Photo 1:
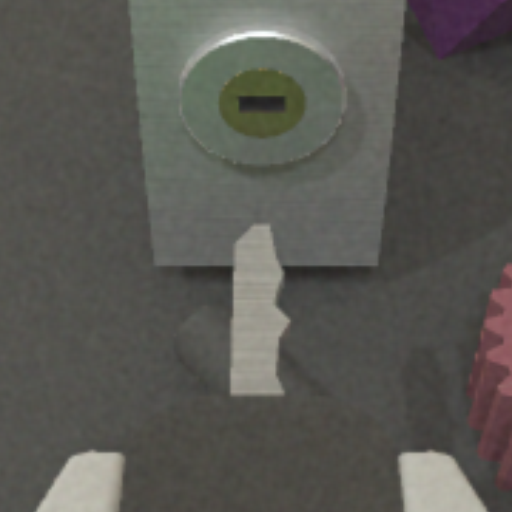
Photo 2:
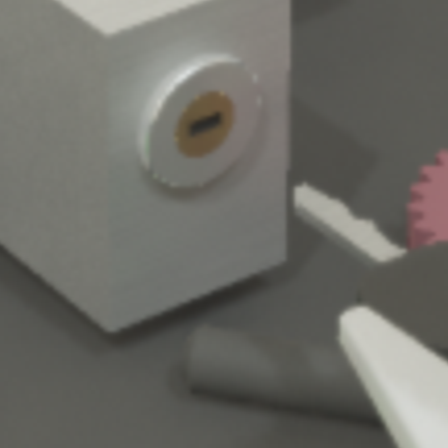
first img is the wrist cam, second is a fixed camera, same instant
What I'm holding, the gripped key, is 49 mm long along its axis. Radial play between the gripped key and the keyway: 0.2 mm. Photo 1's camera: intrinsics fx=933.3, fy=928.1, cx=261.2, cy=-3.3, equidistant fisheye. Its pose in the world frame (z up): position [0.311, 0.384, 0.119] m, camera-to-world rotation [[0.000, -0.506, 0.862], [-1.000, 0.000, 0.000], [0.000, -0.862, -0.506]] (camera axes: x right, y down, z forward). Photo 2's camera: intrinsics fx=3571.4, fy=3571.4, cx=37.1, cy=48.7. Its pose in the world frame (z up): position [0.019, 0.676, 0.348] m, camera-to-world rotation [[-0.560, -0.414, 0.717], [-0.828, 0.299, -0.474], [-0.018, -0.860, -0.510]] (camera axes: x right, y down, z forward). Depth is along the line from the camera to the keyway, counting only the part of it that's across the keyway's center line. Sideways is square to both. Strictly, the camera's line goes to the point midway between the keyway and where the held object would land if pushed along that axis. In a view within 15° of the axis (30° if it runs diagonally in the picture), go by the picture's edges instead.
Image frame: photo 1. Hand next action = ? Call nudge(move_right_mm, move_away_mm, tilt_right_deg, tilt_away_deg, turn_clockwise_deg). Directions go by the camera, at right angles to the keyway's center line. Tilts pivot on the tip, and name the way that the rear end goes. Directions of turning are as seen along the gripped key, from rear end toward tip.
nudge(0.1, 0.1, 0, 0, 0)
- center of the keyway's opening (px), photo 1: (262, 104)
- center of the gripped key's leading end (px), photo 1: (261, 231)
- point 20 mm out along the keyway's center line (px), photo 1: (262, 203)
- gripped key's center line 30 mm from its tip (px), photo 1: (261, 450)
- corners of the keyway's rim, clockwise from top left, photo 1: (238, 95), (286, 95), (285, 112), (238, 112)
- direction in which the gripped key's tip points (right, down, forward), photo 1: [0.00, -0.51, 0.86]
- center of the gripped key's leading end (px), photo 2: (299, 192)
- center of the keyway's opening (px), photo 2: (204, 124)
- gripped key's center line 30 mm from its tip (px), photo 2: (421, 280)
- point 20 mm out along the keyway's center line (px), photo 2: (280, 178)
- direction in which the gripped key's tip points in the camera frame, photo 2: [-0.56, -0.41, 0.72]
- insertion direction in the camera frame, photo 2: [-0.56, -0.41, 0.72]
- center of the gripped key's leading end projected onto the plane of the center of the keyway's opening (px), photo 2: (204, 124)
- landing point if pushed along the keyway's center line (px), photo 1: (261, 103)
